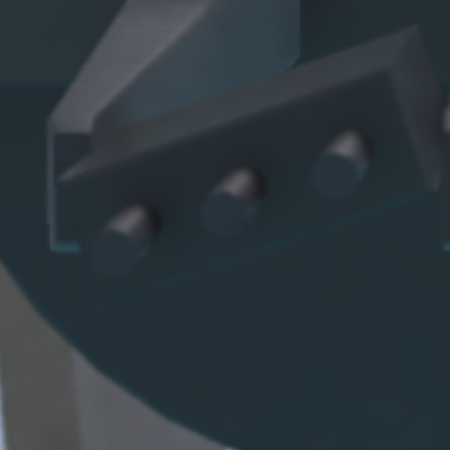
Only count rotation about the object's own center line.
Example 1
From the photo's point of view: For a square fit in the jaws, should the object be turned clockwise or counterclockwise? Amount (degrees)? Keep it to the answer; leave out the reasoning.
clockwise, 18.9°
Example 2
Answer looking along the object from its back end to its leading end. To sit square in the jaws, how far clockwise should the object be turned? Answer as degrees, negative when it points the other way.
-18.9
